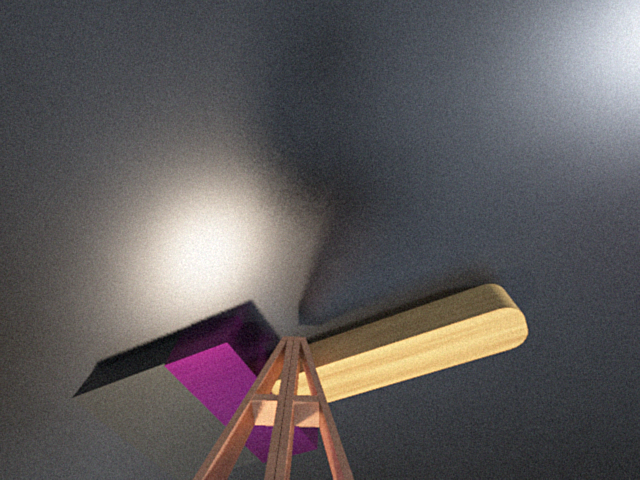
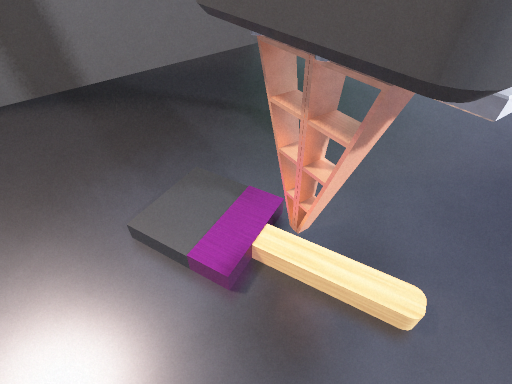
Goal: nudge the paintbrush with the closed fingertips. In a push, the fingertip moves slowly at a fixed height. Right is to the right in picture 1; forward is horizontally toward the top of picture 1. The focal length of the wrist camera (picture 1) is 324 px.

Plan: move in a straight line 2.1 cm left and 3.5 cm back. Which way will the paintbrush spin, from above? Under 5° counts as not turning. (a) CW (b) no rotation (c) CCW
b
